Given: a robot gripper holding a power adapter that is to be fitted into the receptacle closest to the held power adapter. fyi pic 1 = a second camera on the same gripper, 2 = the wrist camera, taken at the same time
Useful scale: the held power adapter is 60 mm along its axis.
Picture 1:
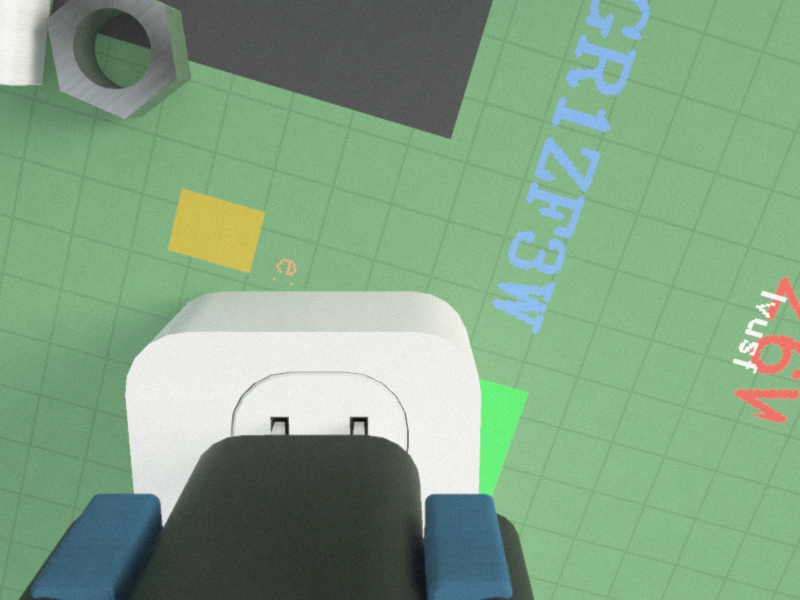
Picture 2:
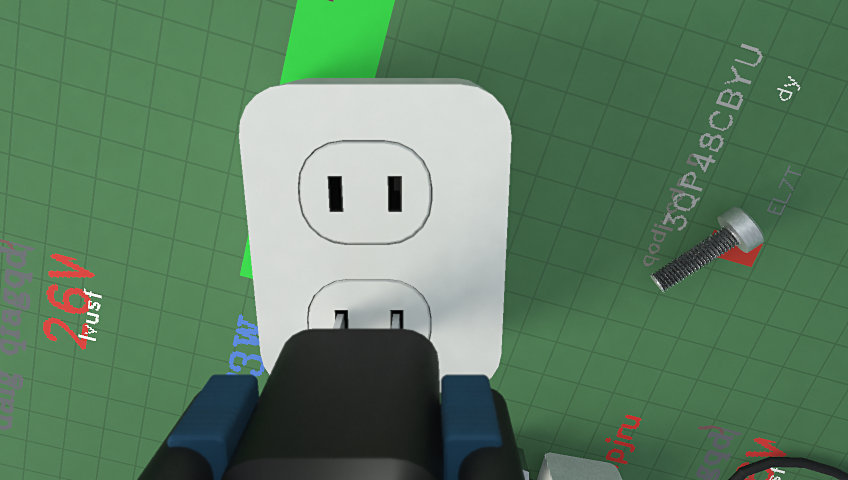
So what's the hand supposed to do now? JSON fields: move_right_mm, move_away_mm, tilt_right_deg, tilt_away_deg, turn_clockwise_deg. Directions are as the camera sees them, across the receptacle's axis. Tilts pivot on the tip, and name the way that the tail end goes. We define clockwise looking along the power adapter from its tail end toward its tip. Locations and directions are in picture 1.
{"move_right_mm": -0.1, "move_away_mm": 0.1, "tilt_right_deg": 0, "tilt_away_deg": 0, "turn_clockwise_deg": 0}
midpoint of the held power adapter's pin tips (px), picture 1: (320, 439)
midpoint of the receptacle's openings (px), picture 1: (319, 439)
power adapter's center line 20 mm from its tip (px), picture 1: (307, 498)
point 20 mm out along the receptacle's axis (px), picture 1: (306, 498)
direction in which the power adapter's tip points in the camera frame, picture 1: [0.00, -0.25, 0.97]
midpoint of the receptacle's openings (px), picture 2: (369, 325)
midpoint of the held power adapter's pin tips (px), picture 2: (369, 325)
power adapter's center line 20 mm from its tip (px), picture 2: (359, 371)
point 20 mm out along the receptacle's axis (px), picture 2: (360, 370)
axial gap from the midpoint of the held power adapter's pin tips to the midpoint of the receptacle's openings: 0.2 mm
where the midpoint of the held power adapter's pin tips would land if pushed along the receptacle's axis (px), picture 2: (369, 325)
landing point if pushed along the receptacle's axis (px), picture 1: (320, 438)
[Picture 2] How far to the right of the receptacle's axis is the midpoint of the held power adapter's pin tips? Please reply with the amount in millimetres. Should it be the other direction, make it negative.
-0.1
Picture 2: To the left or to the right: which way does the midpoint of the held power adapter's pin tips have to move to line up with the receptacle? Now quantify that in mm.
0.1 mm right
